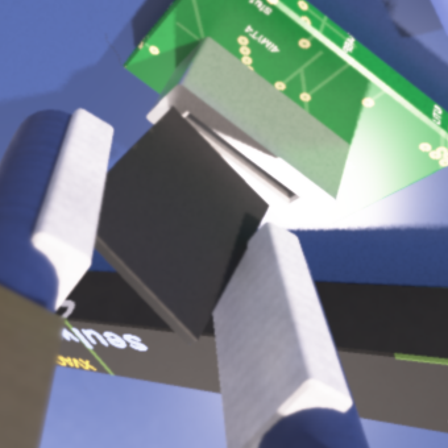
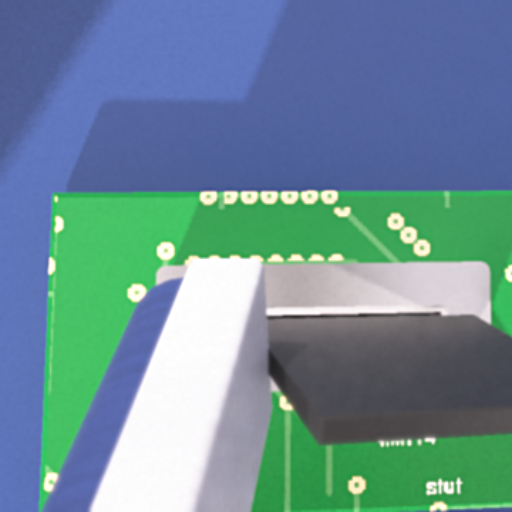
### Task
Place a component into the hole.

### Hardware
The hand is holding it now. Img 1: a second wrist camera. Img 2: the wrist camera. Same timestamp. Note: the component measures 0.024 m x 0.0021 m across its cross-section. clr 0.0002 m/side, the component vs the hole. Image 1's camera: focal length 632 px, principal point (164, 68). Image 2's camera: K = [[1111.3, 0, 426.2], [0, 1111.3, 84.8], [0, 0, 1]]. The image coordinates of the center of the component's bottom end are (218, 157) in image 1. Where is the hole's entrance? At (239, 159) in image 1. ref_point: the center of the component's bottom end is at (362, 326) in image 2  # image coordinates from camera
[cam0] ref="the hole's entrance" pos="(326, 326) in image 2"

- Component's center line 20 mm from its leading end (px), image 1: (168, 225)
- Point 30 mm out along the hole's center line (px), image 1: (176, 307)
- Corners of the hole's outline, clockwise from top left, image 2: (206, 316), (442, 311), (442, 336), (206, 341)
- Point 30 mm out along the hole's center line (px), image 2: (343, 343)
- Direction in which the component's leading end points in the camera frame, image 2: [-0.32, -0.02, 0.95]
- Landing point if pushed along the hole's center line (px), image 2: (360, 325)
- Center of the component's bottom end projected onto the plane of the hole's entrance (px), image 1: (223, 147)

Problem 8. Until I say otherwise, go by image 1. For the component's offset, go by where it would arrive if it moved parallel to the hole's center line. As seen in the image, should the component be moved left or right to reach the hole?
Right

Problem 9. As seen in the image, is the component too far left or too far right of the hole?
Too far left

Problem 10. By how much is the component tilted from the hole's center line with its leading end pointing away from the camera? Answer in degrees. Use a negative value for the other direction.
14

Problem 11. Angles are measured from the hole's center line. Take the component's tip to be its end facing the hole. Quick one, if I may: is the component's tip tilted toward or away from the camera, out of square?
Away

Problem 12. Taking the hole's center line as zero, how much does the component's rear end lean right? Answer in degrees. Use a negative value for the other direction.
-7

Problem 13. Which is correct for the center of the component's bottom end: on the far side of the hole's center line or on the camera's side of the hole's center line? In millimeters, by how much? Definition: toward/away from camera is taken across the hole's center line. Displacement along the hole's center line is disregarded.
1.2 mm to the camera's side

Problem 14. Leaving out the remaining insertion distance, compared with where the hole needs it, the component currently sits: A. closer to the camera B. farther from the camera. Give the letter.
A

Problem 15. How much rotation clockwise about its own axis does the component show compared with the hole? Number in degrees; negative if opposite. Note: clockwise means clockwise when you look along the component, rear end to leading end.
1

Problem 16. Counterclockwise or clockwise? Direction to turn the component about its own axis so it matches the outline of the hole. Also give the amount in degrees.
1° counterclockwise
